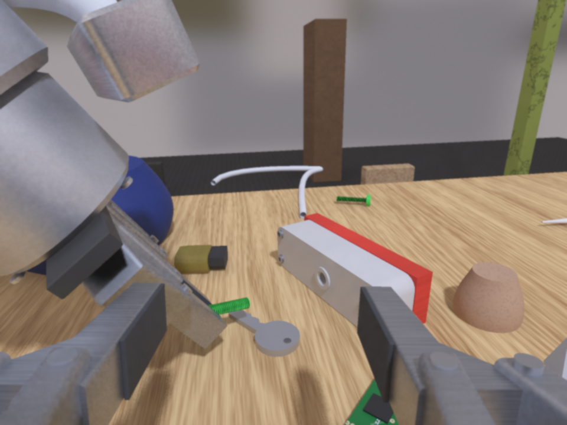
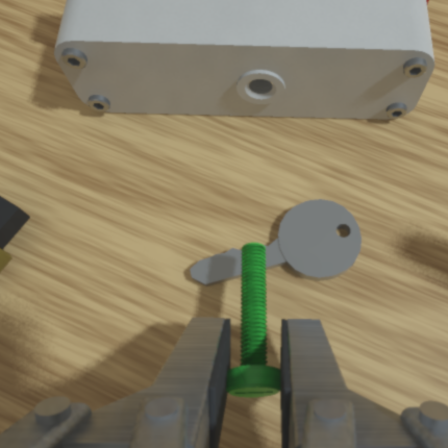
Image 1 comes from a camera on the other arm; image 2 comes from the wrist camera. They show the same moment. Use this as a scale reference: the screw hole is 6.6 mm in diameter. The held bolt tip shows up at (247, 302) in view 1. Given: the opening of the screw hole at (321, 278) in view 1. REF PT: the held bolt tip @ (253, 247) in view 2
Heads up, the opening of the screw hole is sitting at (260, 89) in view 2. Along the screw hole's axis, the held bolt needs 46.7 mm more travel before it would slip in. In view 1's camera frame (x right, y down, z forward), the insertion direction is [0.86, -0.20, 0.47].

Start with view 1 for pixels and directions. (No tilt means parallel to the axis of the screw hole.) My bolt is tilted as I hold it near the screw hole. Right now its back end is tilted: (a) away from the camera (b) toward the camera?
b
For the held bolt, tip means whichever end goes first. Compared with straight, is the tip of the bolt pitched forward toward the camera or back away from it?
The tip is pitched back away from the camera.
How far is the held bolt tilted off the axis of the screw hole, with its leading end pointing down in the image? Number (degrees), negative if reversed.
6
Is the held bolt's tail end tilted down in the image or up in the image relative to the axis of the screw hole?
Up
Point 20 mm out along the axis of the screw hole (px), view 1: (292, 288)
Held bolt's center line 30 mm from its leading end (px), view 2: (253, 375)
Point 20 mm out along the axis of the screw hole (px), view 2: (258, 152)
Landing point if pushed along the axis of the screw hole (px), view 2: (259, 88)
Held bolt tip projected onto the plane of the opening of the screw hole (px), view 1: (321, 277)
